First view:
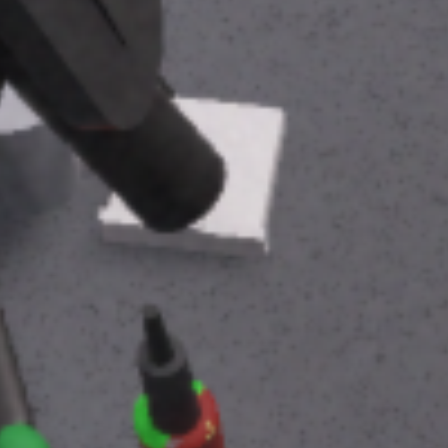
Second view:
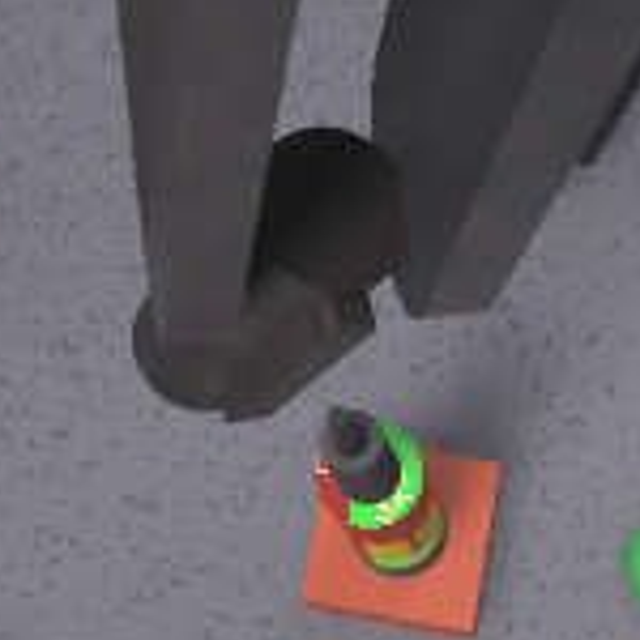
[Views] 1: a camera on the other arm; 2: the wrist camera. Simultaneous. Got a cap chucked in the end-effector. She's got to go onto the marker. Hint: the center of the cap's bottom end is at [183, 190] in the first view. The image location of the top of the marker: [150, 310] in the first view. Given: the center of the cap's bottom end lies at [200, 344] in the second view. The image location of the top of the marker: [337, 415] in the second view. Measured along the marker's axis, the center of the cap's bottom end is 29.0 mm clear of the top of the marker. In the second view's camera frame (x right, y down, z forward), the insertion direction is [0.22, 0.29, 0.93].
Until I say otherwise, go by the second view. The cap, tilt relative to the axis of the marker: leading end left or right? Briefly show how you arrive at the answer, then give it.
Leading end at [200, 344]
30 mm back along its center line: [331, 209]
If it were straight, that would be at [112, 225]
The difference has a component of 210.7 px right
At about 16.01 px/mm, that's 210.7 / 16.01 = 13.2 mm
Its tail end leans asin(13.2 / 30) = 26° that way, so its leading end points left
Final answer: Left

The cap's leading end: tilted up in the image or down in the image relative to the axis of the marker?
Down

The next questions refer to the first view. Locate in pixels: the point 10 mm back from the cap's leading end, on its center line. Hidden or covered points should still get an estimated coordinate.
[131, 135]

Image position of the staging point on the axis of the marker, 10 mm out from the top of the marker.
[140, 268]

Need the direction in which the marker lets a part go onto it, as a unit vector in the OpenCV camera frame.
[-0.01, 0.41, 0.91]

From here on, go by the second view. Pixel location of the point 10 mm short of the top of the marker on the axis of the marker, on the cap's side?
[323, 390]

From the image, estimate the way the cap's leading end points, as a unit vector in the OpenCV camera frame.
[-0.23, 0.32, 0.92]

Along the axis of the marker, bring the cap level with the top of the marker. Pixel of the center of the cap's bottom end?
[258, 423]

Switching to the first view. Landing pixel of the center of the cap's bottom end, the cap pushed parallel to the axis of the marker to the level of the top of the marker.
[209, 323]
